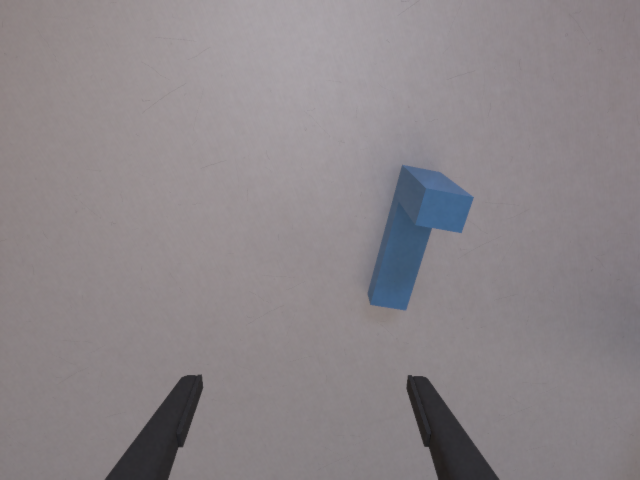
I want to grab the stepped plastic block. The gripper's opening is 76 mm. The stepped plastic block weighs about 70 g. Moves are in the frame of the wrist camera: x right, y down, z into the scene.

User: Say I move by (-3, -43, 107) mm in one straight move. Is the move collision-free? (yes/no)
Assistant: yes

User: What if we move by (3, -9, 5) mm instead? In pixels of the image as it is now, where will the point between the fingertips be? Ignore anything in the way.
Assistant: (313, 352)

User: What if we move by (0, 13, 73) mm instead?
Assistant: (310, 358)

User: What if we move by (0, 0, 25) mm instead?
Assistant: (307, 361)

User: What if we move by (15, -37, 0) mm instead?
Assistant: (347, 282)

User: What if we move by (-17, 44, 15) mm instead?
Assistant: (266, 475)

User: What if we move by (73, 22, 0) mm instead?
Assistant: (500, 440)

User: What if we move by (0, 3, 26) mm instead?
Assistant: (307, 368)

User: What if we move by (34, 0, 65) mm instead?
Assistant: (373, 338)
